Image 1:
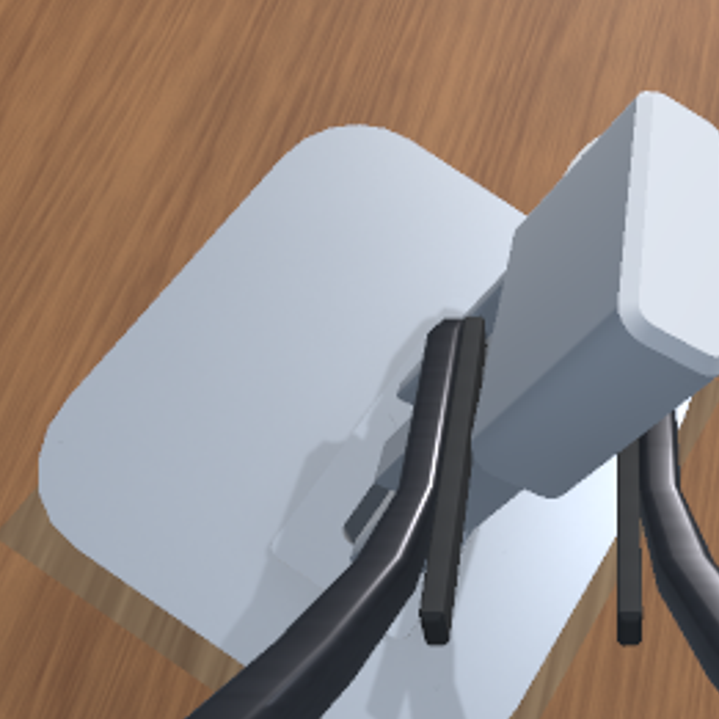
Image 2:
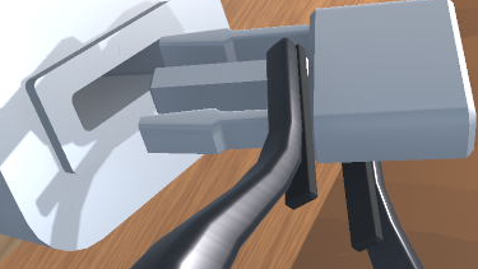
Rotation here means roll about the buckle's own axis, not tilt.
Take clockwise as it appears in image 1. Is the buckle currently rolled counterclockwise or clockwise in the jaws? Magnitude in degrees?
Clockwise, 5 degrees
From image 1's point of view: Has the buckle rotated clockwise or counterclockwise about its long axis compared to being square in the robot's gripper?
Clockwise
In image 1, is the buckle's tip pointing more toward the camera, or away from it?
Away
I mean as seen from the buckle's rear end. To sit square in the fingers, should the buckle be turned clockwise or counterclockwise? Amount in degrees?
Counterclockwise, 5 degrees
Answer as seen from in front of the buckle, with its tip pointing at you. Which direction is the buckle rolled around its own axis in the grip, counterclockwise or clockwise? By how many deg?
Counterclockwise, 5 degrees
